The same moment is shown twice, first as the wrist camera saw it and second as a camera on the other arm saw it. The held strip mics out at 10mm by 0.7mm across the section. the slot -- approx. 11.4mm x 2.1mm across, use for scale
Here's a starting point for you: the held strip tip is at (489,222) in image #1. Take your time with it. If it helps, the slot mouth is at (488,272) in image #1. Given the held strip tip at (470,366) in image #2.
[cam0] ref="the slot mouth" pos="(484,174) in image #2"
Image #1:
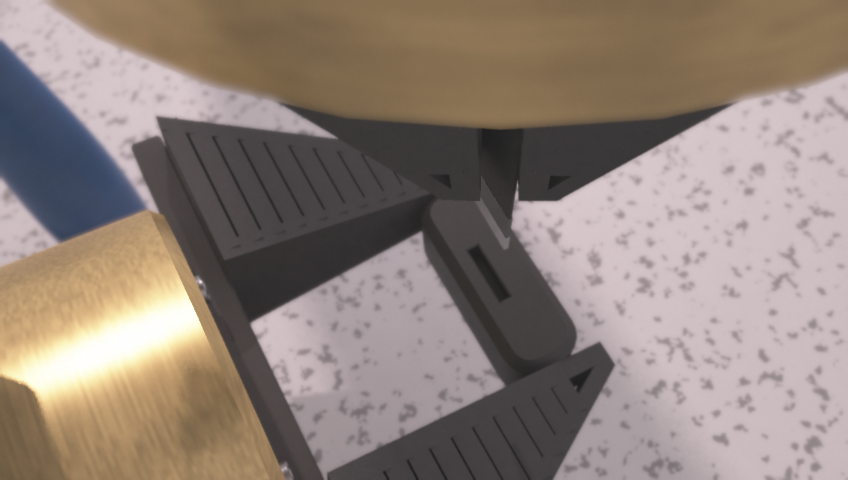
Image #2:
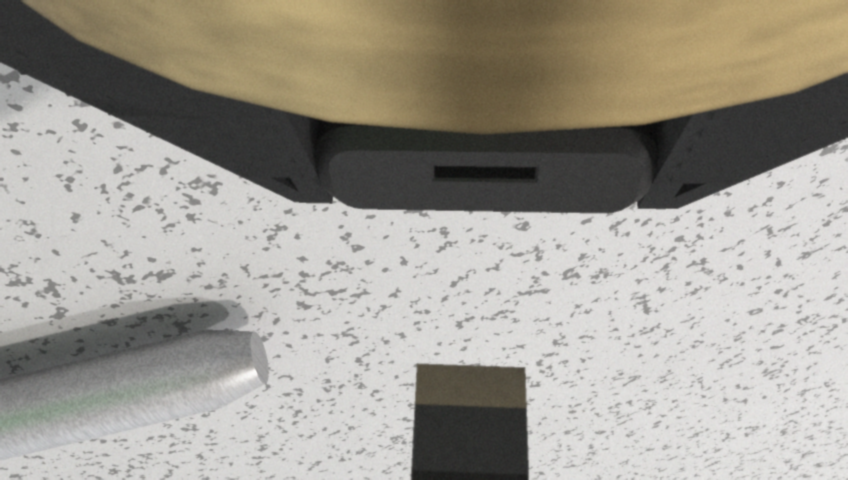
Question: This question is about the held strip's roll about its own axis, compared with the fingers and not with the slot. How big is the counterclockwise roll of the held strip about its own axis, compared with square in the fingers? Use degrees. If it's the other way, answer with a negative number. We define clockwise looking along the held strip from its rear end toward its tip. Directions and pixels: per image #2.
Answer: 29.7

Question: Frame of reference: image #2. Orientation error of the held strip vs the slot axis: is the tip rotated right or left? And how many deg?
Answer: 0.9° left

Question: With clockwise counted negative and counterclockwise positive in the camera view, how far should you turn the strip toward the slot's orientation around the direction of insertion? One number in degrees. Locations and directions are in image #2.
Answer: +2.3°

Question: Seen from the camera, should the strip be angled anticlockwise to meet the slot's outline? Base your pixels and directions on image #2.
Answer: Yes

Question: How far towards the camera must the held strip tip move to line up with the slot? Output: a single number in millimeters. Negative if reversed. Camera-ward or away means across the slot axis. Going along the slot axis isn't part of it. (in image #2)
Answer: -1

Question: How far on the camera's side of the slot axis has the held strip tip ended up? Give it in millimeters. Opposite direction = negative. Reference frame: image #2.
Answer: 1

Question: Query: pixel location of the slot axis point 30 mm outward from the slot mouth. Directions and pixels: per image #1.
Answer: (495,197)

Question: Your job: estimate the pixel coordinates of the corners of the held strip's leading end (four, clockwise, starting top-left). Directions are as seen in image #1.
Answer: (472,196), (476,194), (508,248), (503,250)

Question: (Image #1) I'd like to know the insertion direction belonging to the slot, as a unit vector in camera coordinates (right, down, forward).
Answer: [0.04, 0.41, 0.91]

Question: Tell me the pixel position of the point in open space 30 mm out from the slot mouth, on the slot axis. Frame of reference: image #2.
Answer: (479,427)

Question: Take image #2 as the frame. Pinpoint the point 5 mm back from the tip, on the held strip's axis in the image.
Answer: (470,418)

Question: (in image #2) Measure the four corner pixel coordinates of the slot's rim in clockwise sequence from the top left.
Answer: (433,167), (536,168), (535,181), (434,179)

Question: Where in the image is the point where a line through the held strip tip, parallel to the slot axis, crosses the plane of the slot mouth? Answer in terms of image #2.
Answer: (476,166)

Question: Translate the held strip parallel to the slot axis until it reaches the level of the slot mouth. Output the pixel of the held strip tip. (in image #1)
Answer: (485,280)

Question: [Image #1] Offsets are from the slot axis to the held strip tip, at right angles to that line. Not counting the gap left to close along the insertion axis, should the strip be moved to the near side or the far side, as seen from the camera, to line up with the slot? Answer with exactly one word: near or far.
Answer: far

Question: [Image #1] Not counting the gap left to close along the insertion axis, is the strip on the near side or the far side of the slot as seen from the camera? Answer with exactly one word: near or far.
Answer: near

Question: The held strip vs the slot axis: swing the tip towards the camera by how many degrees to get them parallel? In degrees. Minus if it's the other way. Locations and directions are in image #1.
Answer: -1.4

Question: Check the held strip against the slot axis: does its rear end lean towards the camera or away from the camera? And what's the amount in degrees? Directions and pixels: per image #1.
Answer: 1.4° away
